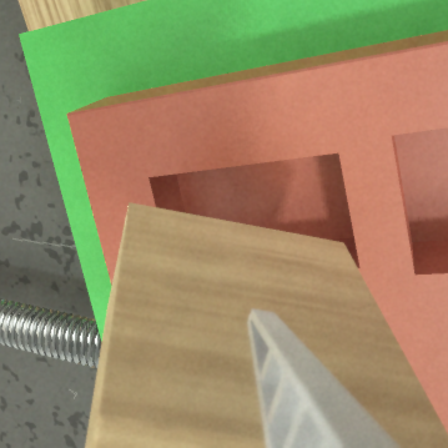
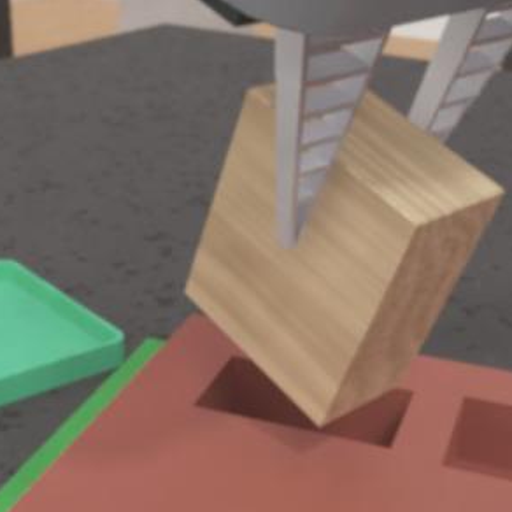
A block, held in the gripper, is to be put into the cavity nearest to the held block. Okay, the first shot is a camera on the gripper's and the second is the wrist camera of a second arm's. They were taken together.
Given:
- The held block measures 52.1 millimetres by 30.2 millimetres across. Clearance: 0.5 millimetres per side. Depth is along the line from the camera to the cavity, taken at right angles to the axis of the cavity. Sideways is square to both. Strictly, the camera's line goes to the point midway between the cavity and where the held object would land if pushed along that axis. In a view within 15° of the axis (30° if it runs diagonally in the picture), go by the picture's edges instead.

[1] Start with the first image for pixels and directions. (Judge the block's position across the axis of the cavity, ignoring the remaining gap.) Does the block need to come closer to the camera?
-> Yes.
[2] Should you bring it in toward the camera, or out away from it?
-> In toward the camera
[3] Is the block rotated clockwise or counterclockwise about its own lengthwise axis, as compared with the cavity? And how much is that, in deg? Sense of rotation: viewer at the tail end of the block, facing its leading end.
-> Clockwise, 27 degrees
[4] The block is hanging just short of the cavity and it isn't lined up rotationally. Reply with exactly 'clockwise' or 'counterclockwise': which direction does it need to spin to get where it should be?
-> counterclockwise
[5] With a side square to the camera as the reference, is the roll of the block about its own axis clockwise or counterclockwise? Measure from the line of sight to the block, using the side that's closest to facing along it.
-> Clockwise
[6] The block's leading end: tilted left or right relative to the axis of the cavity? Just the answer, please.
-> Left
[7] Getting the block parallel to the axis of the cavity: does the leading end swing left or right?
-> Right
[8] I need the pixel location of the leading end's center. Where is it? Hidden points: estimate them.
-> (222, 275)
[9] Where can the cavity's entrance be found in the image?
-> (249, 220)
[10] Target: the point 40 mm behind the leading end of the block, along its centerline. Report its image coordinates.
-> (241, 402)
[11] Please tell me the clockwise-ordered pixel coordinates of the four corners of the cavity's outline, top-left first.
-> (148, 177), (338, 152), (360, 268), (172, 277)
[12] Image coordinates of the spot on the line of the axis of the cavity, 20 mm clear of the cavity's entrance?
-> (230, 251)
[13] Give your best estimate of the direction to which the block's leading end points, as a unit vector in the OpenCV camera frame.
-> [0.01, -0.34, 0.94]
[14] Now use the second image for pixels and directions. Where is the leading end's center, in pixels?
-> (290, 338)
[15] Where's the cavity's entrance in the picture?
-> (305, 398)
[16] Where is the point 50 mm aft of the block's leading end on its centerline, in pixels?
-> (355, 183)
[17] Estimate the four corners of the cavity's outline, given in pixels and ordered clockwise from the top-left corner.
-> (232, 355), (414, 391), (390, 448), (192, 405)
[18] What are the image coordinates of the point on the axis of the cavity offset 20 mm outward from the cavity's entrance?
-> (309, 332)
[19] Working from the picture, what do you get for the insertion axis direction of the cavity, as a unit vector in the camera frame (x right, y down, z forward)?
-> [0.00, 0.91, 0.42]
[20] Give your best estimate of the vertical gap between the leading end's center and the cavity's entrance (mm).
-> 20.1 mm
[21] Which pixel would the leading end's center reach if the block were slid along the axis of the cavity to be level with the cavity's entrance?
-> (286, 406)
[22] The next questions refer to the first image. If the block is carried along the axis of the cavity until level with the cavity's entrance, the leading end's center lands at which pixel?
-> (241, 241)
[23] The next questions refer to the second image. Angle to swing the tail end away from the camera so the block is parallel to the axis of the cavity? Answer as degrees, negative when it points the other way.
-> 15
